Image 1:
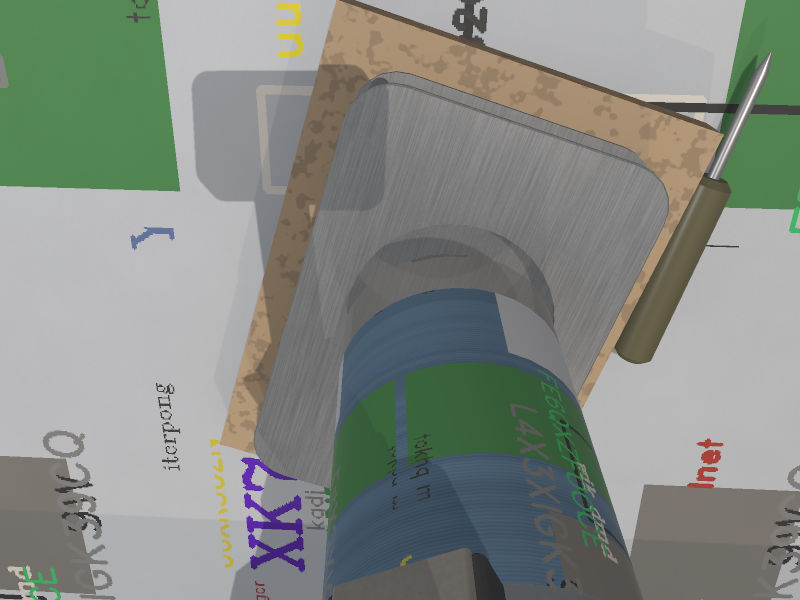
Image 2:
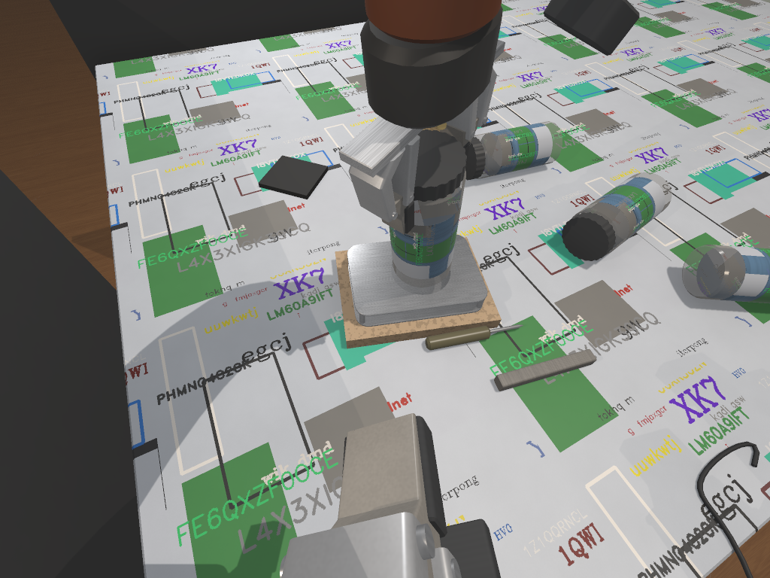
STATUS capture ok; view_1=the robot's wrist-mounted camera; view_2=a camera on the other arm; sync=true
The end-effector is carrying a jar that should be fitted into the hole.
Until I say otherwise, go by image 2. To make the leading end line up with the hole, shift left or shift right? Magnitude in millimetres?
0 mm
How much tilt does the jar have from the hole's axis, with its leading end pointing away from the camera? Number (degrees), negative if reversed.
9
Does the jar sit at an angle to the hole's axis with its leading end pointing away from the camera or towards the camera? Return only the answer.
Away
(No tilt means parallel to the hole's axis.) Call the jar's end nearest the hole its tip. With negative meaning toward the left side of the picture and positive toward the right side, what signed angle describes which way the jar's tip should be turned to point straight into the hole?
-4°
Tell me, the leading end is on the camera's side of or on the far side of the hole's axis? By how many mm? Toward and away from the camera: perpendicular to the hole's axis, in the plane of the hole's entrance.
1 mm to the far side
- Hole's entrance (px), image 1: (449, 321)
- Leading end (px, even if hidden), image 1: (446, 339)
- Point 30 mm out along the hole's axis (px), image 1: (450, 381)
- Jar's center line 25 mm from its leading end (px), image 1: (454, 406)
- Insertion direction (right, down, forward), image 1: [0.05, -0.42, 0.90]
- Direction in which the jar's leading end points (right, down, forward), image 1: [-0.02, -0.56, 0.83]
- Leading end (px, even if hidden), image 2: (421, 262)
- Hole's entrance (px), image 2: (420, 270)
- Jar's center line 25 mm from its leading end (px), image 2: (422, 247)
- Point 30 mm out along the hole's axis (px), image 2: (424, 248)
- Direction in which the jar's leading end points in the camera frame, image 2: [0.08, 0.48, 0.88]
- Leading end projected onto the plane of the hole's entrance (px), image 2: (420, 269)
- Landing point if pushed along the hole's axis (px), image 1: (446, 320)
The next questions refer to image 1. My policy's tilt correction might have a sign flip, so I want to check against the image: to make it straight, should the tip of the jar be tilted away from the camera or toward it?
The tip should be tilted away from the camera.
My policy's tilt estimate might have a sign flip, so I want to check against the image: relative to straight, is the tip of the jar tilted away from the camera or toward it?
The tip is tilted toward the camera.
